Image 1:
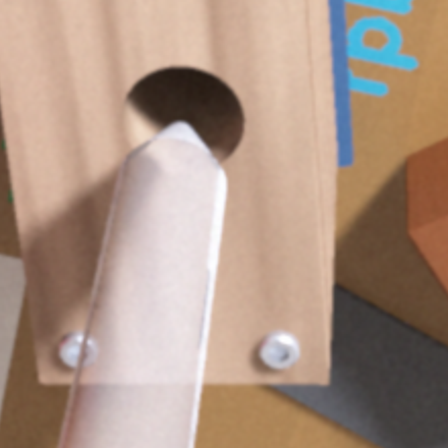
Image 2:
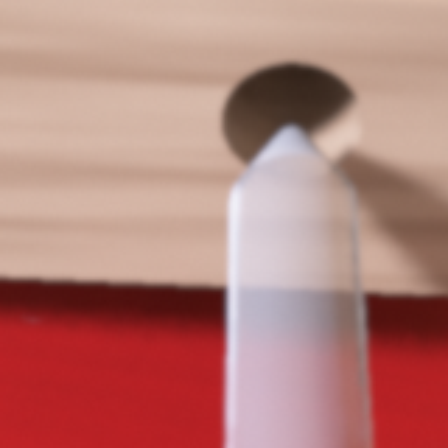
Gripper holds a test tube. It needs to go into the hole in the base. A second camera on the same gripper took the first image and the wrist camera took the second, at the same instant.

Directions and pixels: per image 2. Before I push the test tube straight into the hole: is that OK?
Yes. It's lined up and straight, so guide it straight in.
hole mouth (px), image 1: [183, 119]
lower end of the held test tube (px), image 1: [180, 133]
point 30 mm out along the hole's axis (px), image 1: [156, 273]
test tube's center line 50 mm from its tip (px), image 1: [130, 423]
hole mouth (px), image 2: [292, 121]
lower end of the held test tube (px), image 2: [292, 139]
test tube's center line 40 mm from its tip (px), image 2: [299, 420]
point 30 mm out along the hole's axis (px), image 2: [296, 318]
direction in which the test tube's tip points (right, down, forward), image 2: [-0.02, -0.53, 0.85]
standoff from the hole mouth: 3 mm
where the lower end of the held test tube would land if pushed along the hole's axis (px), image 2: [292, 122]
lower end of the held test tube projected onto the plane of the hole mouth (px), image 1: [182, 120]
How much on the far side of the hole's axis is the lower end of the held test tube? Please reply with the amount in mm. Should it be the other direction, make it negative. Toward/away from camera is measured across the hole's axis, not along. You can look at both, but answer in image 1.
0
